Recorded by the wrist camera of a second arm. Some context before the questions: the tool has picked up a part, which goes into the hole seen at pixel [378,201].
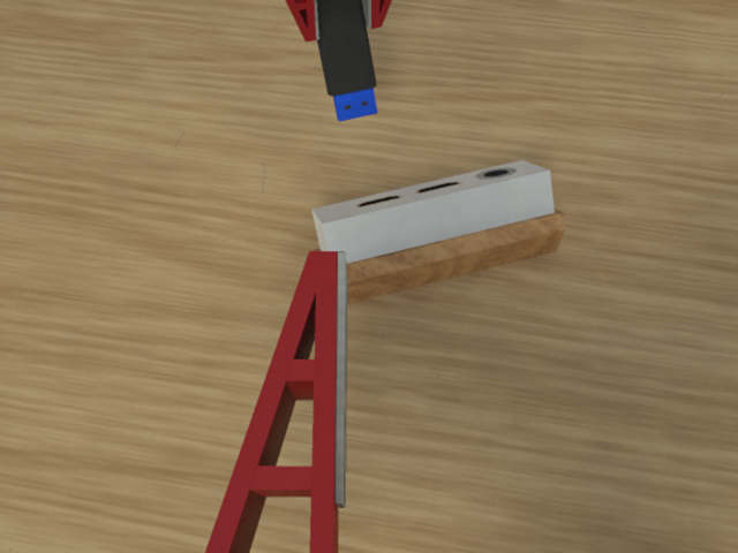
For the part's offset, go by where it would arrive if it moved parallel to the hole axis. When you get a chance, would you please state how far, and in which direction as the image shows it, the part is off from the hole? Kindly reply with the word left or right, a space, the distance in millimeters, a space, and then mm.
left 1.8 mm
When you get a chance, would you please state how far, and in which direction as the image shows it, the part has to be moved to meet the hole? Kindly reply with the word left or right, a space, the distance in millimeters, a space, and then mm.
right 1.8 mm
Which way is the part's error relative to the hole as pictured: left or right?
Left
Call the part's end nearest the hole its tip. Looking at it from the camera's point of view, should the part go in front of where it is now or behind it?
front
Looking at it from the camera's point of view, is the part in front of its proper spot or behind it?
behind
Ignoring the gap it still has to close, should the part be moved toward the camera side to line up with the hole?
Yes
